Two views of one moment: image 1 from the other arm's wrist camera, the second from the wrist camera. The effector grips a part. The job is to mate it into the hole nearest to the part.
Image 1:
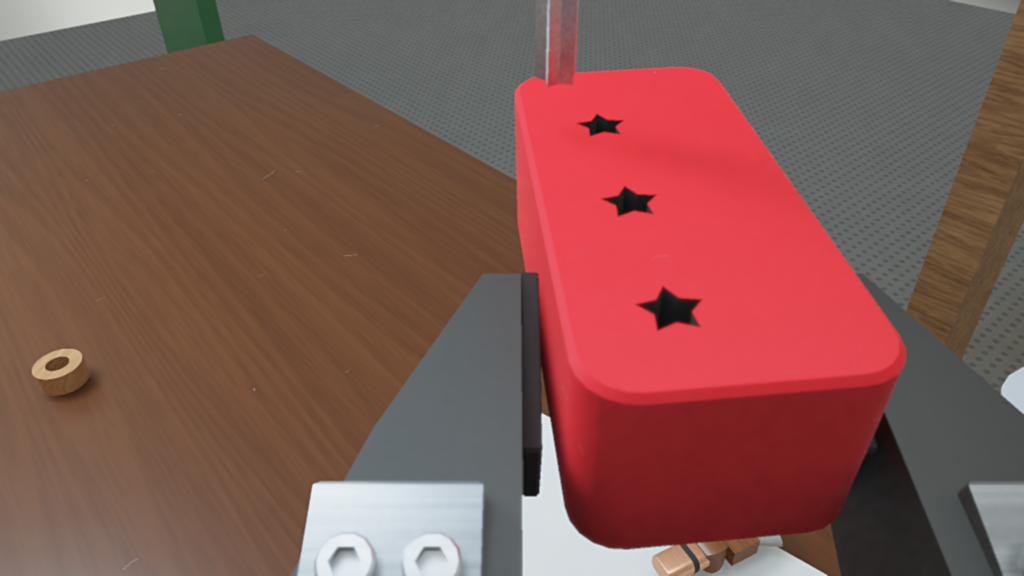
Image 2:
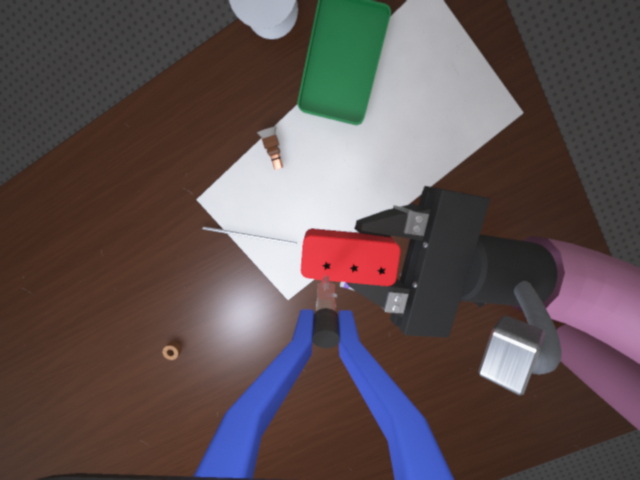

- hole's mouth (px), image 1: (601, 125)
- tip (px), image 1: (556, 79)
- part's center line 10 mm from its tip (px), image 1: (558, 7)
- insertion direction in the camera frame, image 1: [0.02, 0.77, 0.63]
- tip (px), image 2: (325, 278)
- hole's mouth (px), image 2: (326, 265)
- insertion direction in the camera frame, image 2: [0.01, -0.24, 0.97]
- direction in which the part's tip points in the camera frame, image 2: [0.01, -0.22, 0.97]
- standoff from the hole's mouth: 7.6 mm
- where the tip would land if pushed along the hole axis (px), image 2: (325, 274)
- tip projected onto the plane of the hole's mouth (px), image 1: (555, 128)

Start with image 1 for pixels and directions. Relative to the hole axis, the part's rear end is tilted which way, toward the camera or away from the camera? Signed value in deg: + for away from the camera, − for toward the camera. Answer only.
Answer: 0

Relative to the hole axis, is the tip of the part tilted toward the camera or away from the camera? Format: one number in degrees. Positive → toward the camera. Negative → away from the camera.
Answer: 0

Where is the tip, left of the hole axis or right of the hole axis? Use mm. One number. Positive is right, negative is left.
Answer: -6.6

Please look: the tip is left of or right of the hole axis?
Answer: left

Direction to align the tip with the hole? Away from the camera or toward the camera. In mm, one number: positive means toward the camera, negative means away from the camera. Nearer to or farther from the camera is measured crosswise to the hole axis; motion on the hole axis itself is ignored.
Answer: -1.2

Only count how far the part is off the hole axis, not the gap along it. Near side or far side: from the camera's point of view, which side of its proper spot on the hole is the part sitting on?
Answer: Near side
